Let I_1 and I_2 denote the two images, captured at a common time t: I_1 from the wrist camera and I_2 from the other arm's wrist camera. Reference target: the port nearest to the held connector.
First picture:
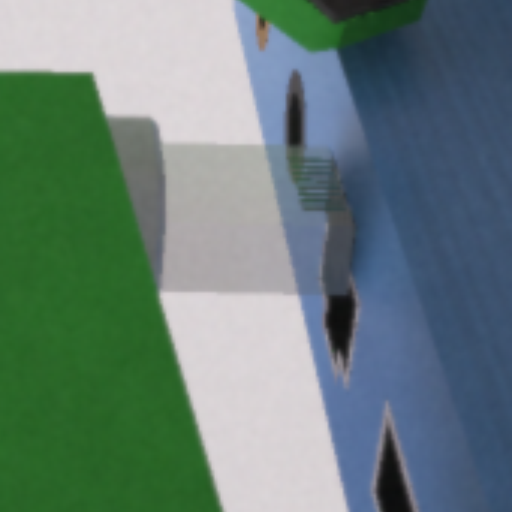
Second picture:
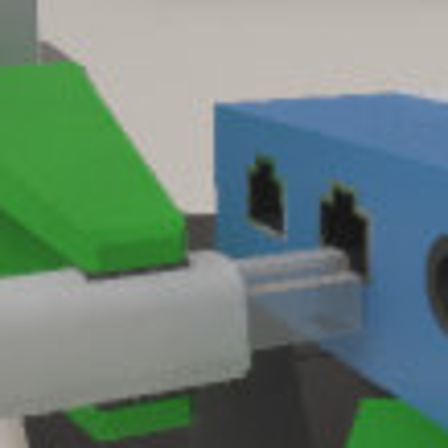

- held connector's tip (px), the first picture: (339, 218)
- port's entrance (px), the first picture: (338, 290)
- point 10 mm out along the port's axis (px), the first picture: (219, 288)
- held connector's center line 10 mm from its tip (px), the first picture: (217, 216)
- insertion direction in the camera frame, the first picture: [1.00, 0.02, 0.01]
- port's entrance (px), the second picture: (344, 237)
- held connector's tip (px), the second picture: (341, 294)
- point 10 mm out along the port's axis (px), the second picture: (269, 247)
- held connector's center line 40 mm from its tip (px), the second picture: (21, 344)
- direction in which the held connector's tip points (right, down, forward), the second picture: [0.85, -0.14, 0.51]
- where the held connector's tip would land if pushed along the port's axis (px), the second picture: (346, 293)
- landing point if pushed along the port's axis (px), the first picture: (347, 218)
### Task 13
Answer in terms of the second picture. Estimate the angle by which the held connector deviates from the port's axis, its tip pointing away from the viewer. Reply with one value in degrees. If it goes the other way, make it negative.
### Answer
0
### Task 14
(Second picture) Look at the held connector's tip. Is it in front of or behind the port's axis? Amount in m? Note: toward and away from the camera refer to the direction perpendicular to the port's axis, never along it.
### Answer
behind, 0.002 m
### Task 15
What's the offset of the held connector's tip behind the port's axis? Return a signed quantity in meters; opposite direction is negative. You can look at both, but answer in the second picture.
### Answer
+0.002
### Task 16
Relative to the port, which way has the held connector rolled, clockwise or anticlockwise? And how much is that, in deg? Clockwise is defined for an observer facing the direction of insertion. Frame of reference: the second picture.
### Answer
anticlockwise, 3°
